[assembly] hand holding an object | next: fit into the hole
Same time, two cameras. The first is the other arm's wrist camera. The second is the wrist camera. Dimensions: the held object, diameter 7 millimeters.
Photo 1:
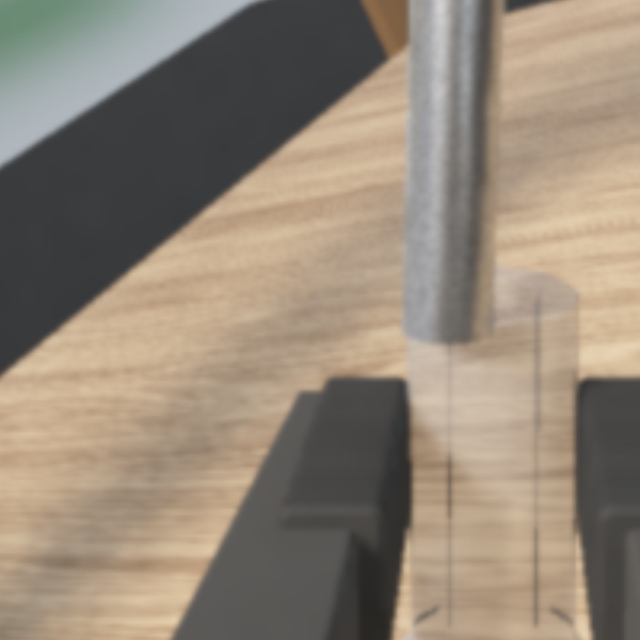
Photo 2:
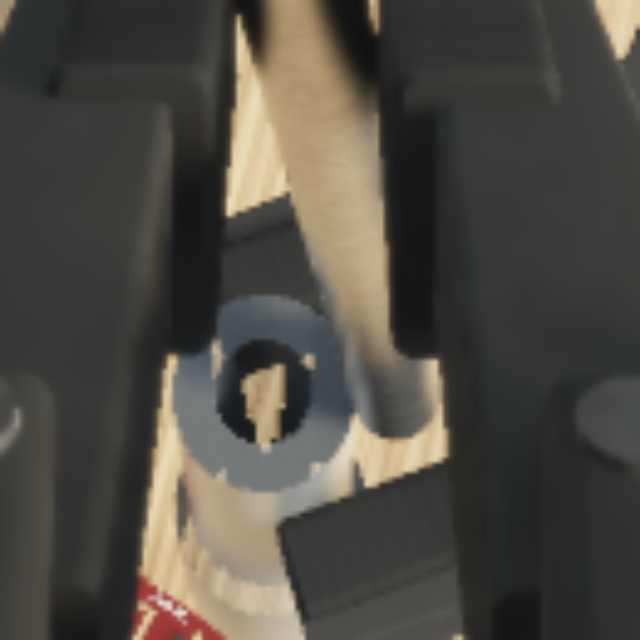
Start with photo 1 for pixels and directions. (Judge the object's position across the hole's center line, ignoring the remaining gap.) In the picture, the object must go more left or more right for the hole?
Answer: More right
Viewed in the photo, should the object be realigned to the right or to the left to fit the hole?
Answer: Right
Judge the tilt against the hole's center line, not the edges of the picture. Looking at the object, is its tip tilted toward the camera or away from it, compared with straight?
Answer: toward
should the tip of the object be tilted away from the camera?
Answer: yes
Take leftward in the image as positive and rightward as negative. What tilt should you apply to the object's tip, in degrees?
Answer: -2°
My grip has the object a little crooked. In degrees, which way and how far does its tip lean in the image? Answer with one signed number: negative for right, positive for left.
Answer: 2°
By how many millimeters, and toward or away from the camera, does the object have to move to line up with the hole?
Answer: 9.6 mm away from the camera.
